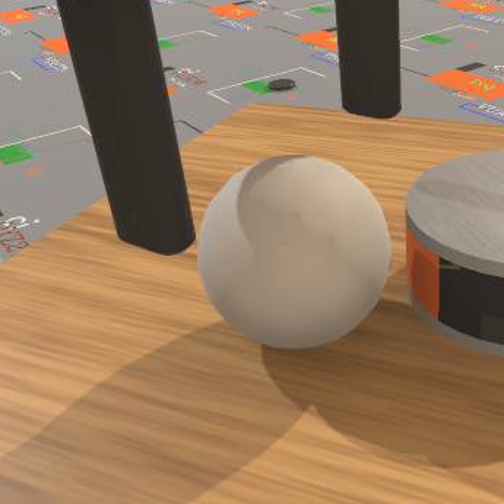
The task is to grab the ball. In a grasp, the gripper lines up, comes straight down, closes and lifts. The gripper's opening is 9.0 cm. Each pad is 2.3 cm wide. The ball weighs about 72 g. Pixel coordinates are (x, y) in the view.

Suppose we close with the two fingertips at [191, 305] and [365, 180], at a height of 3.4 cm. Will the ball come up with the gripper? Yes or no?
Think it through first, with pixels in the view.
Way in: clear.
The fingers overlap it by 2.7 cm from their tips.
Width at the pads: 5.9 cm
Once gripped, the pads press on it about 10° from head-on.
Weight: about 72 g
Center of mass: [295, 251], 0.4 cm horizontally from the middle of where it's gripped
The pads can hold that.
Answer: Yes
